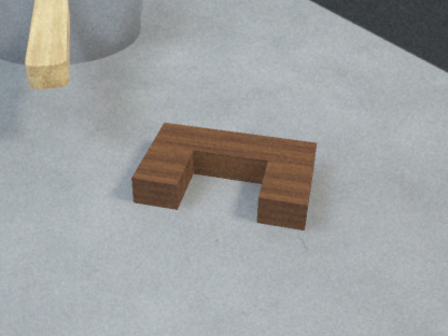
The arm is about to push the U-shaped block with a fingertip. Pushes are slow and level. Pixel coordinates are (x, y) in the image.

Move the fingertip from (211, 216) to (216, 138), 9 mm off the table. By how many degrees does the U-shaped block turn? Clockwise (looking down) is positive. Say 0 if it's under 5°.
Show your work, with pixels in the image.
In the image, it goes mostly up.
The center of mass is at (229, 167).
The push's line passes left of the center of mass.
Pushing up, left of the center of mass, turns it clockwise.
Answer: 15
